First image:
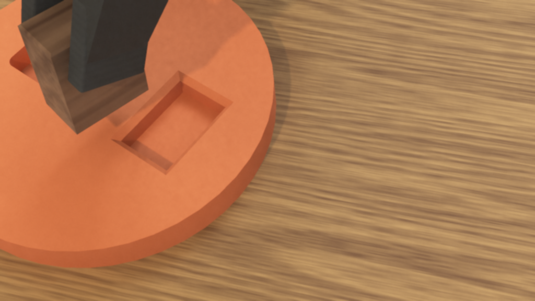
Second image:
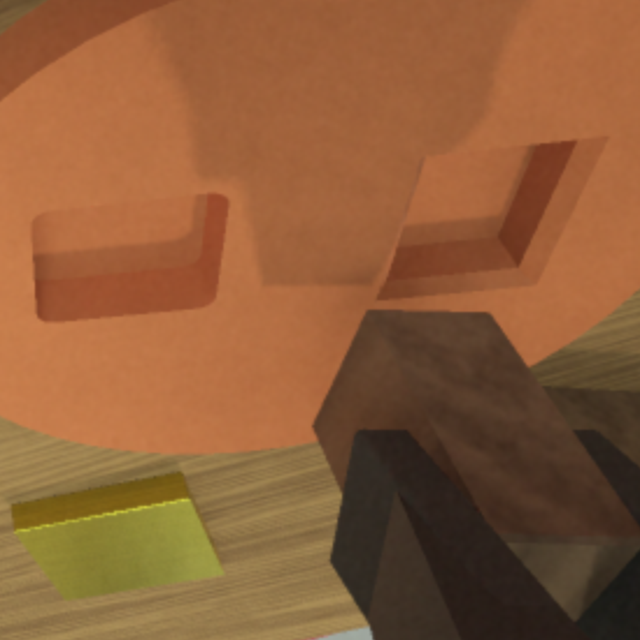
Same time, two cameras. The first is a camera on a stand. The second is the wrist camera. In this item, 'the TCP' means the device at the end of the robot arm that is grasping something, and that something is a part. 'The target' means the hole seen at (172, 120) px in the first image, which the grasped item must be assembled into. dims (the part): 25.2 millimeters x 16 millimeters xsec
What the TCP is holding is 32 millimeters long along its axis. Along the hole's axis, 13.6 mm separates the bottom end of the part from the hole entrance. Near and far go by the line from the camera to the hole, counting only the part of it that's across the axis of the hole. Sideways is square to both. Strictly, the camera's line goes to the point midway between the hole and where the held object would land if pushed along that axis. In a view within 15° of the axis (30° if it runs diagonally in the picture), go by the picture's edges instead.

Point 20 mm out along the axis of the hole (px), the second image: (565,350)
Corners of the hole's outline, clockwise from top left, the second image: (433,165), (588,148), (525,278), (391,291)
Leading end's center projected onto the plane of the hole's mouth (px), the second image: (353,288)
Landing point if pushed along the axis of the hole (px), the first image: (110,124)
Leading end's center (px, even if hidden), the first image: (98,98)
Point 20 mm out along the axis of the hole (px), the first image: (159,79)
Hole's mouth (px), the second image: (482,225)
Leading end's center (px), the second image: (394,368)
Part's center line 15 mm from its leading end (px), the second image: (448,467)

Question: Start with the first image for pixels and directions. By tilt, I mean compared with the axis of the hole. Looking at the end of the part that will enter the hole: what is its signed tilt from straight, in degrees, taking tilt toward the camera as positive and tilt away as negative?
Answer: 4°

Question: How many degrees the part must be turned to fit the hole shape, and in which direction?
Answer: 10° counterclockwise

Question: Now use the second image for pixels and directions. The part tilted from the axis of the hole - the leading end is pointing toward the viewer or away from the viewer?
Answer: Away

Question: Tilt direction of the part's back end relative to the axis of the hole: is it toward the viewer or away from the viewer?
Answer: Toward
